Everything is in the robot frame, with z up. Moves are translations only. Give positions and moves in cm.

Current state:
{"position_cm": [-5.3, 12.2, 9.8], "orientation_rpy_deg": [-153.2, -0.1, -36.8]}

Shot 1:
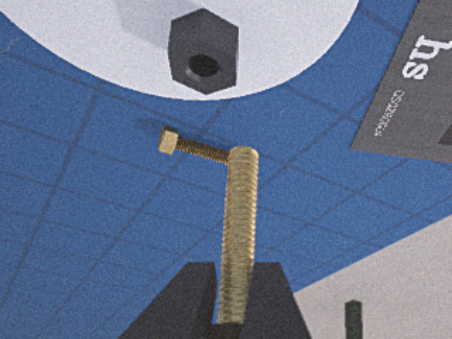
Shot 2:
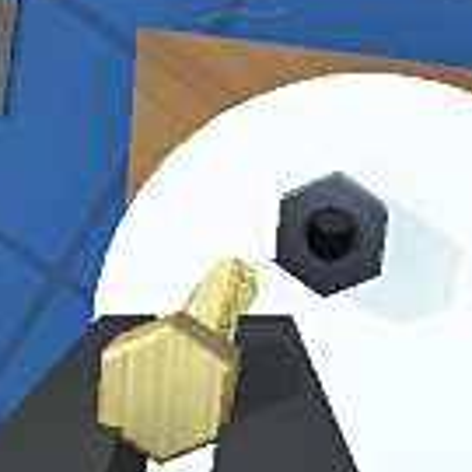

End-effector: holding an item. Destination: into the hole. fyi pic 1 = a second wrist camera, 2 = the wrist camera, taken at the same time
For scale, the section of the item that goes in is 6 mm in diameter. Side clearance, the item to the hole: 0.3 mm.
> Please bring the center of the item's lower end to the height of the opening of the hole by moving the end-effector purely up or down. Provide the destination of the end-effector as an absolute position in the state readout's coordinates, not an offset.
[-5.3, 12.2, 7.5]
